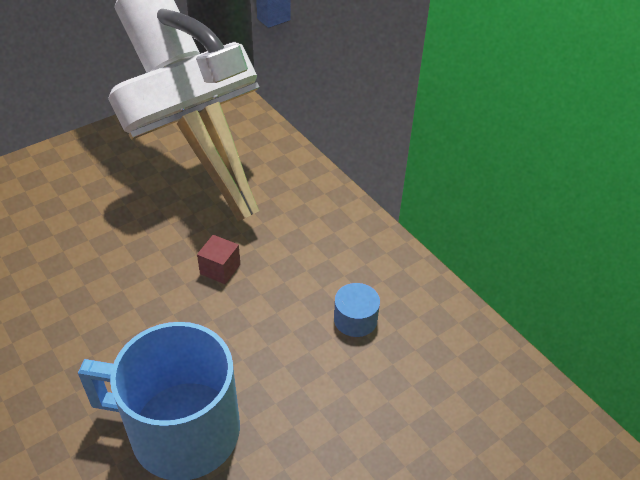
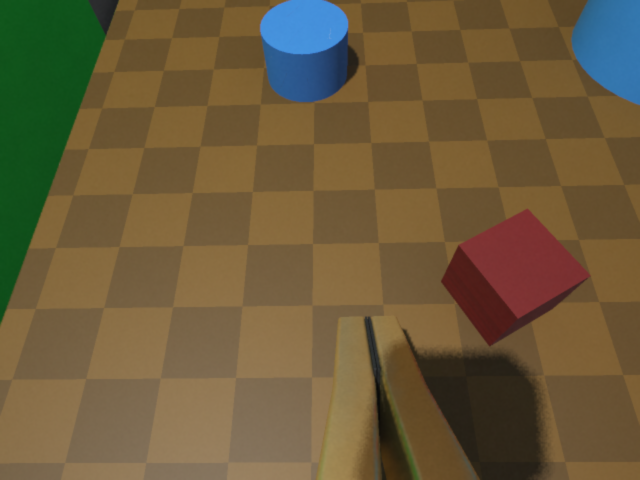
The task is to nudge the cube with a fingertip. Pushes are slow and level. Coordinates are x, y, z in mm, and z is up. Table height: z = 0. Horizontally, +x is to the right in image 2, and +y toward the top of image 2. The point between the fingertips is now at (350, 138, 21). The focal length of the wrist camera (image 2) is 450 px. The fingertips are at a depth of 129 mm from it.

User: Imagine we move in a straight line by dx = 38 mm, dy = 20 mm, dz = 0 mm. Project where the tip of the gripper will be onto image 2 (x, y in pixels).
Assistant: (489, 284)

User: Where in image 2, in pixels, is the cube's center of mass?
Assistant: (508, 278)

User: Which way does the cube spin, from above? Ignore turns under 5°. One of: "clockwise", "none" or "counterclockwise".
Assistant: none

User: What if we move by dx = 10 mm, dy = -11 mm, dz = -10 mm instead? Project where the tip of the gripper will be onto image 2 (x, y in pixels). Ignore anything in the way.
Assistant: (402, 397)

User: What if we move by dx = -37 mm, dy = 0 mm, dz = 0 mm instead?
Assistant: (239, 352)

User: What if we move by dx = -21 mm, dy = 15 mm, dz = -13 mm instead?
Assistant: (299, 317)

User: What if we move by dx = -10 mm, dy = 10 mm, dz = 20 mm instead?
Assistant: (331, 292)
